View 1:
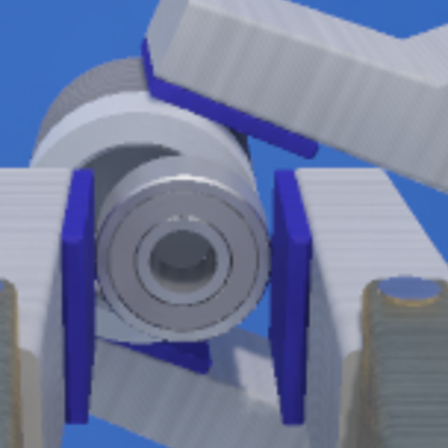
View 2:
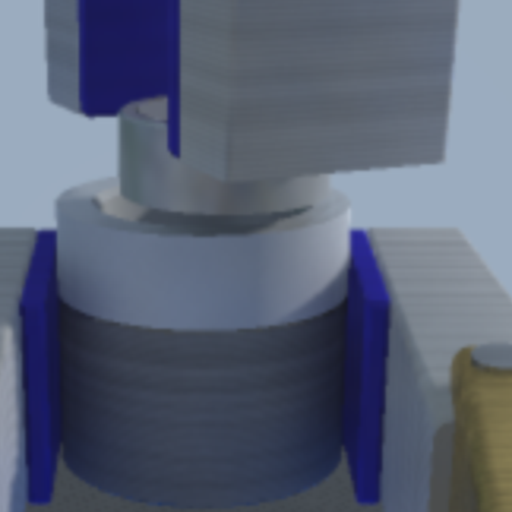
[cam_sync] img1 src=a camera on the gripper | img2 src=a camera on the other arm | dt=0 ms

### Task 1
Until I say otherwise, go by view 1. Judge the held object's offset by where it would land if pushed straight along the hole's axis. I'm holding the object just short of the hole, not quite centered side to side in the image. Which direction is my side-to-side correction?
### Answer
Leftward.

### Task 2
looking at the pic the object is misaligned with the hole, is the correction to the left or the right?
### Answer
to the left
